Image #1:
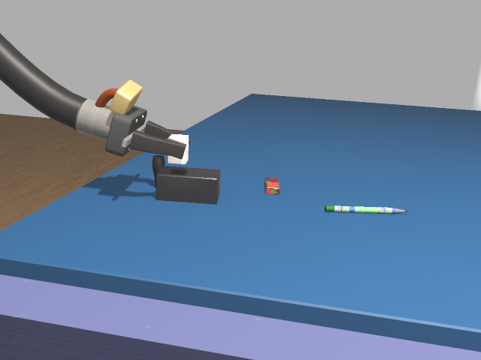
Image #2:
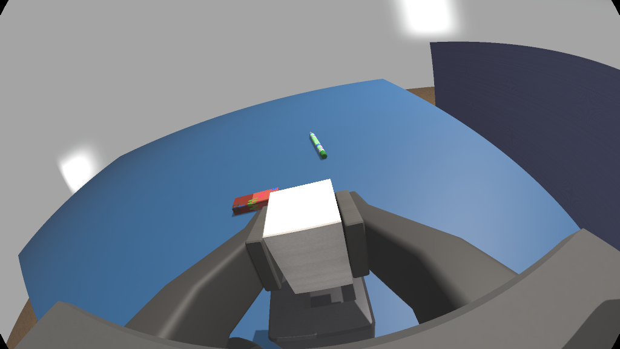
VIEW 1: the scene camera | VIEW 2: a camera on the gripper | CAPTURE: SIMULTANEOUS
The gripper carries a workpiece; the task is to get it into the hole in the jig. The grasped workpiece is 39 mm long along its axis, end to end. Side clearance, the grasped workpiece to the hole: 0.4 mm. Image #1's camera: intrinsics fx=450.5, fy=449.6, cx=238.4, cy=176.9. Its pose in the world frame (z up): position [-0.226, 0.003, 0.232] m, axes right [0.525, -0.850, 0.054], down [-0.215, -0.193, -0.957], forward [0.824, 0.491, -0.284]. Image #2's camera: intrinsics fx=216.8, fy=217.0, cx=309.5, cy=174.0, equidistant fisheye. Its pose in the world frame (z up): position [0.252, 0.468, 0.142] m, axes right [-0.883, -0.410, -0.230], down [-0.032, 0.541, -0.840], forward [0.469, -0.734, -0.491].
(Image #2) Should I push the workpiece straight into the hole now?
Yes. It's lined up and straight, so guide it straight in.
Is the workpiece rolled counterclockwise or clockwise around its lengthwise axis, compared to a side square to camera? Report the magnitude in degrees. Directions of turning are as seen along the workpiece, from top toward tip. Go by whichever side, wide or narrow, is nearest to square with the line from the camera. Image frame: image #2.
Clockwise, 10.3 deg
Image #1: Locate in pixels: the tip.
(178, 161)
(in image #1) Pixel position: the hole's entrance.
(178, 172)
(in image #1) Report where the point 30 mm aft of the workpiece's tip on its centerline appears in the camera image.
(178, 142)
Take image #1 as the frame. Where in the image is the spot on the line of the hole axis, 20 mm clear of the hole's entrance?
(178, 159)
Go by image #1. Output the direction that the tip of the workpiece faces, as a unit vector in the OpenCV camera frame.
[-0.05, 0.96, 0.28]
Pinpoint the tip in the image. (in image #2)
(321, 267)
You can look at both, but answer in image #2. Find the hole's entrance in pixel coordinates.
(327, 283)
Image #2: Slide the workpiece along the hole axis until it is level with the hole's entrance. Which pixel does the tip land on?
(327, 283)
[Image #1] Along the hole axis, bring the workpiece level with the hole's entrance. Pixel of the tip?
(178, 172)
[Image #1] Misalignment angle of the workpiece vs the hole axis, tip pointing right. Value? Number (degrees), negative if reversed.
-0.1
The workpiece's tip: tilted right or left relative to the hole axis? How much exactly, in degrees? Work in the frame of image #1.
Left, 0.1 deg
